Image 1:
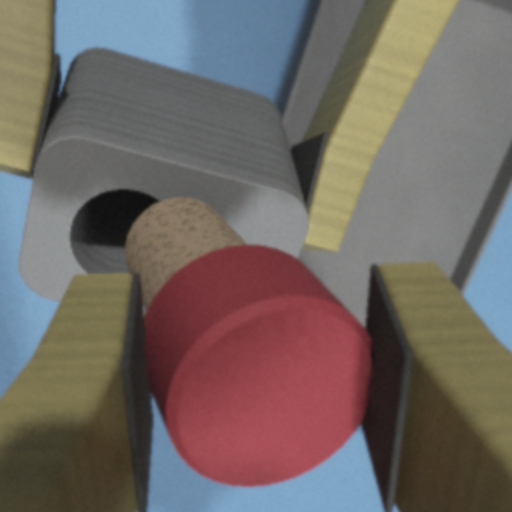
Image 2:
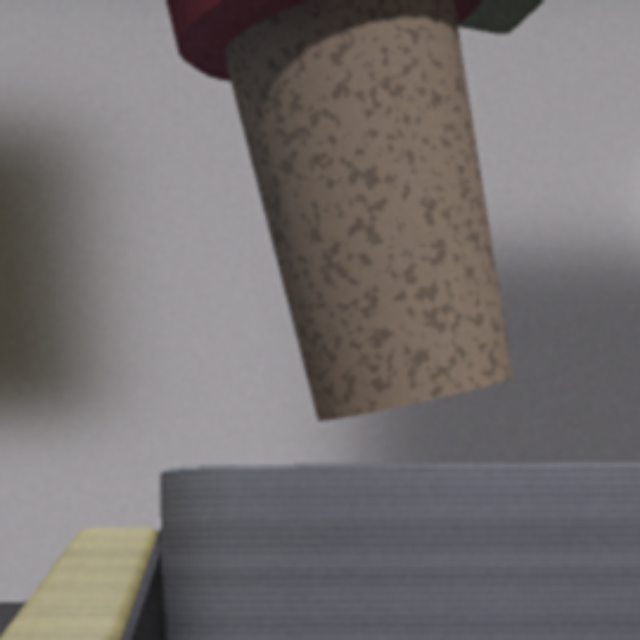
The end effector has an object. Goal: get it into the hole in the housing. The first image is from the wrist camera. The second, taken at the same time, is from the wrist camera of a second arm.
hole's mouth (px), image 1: (126, 240)
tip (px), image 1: (177, 249)
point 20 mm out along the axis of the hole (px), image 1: (118, 309)
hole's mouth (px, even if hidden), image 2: (499, 478)
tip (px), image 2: (414, 399)
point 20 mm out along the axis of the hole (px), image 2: (499, 243)
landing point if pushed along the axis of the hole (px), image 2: (414, 475)
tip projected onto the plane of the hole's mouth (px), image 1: (177, 229)
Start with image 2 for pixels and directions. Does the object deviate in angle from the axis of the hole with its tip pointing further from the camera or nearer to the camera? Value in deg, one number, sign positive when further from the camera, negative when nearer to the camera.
+11
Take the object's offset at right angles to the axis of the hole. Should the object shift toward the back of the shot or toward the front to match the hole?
Toward the back
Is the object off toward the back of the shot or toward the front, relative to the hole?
Toward the front
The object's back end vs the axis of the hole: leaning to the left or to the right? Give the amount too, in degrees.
left, 11 degrees
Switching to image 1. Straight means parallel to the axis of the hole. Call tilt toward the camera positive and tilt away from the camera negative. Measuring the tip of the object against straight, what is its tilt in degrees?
-8°
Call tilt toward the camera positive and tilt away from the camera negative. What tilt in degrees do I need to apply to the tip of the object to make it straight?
+8°
